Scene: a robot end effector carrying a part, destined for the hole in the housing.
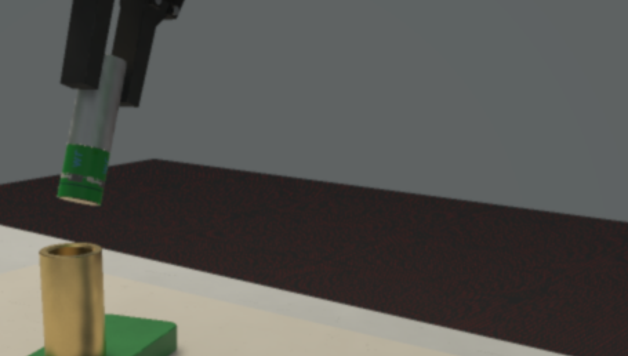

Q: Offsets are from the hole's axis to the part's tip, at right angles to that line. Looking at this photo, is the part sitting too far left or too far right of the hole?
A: It's sitting too far right.
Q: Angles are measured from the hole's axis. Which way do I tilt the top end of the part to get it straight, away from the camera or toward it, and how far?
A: Toward the camera, 15.7 degrees
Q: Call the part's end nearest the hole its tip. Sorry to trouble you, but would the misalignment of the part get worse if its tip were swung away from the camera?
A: No
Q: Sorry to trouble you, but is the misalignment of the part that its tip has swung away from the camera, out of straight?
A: No
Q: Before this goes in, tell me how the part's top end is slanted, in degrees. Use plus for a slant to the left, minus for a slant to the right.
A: -13.2°
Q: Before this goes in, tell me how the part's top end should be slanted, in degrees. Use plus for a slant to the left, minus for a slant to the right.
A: +13.2°
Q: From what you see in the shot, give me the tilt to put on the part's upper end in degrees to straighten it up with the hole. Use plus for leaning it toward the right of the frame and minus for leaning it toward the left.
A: -13.2°
